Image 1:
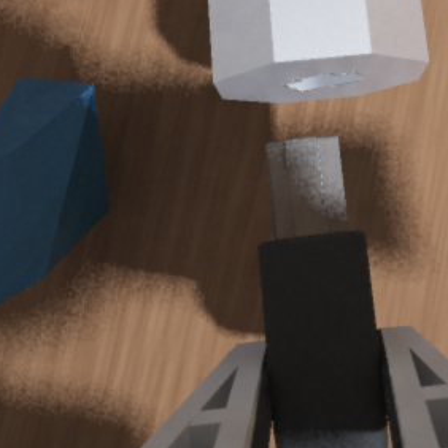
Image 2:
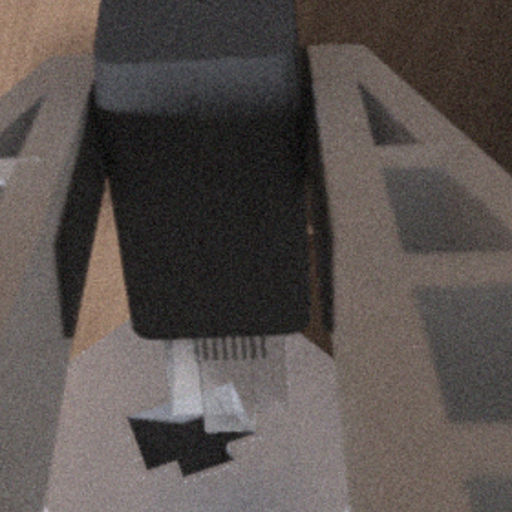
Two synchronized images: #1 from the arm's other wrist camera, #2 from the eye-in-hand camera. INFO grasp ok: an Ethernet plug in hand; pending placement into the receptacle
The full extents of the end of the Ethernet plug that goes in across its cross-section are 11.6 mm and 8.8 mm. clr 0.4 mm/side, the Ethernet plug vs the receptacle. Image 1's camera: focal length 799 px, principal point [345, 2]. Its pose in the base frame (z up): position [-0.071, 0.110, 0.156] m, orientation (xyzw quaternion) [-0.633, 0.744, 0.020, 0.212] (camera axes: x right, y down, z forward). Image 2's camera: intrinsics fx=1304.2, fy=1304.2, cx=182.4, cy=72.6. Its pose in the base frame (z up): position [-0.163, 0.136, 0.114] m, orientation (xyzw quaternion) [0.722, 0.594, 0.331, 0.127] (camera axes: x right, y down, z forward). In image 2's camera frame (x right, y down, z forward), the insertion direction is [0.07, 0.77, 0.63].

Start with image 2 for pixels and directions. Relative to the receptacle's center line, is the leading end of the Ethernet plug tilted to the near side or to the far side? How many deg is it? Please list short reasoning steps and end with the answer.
If it were straight, the Ethernet plug would be seen about 37° from end-on
It's seen about 39° from end-on
Its tail end leans 39 - 37 = 2° to the far side, so its leading end points to the near side
Answer: Near side, 2°

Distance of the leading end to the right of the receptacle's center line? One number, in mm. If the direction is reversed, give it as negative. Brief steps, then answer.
Leading end at [230, 388], receptacle at [190, 425]
Gap along the axis ≈ 10.1 mm
Pushed straight in, it lands at [235, 446]
Its miss has a component of 42.6 px right
Scale that way ≈ 9.28 px/mm
Offset = 42.6 / 9.28 = 4.6 mm
Answer: 4.6

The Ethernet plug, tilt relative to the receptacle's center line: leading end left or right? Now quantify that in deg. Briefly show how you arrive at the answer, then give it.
Leading end at [230, 388]
30 mm back along its center line: [209, 170]
If it were straight, that would be at [213, 174]
The difference has a component of 2.8 px left
At about 11.4 px/mm, that's 2.8 / 11.4 = 0.2 mm
Its tail end leans asin(0.2 / 30) = 0° that way
Answer: 0°

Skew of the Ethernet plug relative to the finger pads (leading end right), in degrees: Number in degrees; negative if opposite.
1

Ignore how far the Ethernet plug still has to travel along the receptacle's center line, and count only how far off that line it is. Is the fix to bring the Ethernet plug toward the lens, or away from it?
Away from the lens, 3.3 mm.

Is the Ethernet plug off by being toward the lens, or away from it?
Toward the lens, 3.3 mm.

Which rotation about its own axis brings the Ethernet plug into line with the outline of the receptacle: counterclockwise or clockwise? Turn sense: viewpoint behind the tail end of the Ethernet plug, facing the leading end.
Counterclockwise
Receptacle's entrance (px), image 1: [326, 81]
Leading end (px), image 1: [302, 141]
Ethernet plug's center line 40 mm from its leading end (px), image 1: [329, 407]
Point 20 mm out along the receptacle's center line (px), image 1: [338, 201]
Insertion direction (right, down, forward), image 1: [-0.11, -0.95, 0.29]
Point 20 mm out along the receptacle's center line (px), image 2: [176, 303]
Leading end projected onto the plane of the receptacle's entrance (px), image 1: [297, 81]
